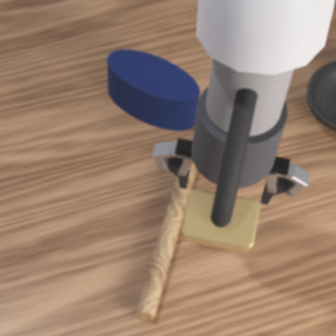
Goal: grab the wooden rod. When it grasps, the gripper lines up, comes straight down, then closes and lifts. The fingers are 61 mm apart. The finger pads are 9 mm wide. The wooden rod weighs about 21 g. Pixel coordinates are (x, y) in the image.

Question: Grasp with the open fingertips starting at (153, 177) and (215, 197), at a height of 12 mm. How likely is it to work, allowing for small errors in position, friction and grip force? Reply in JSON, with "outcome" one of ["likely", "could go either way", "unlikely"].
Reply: {"outcome": "could go either way"}
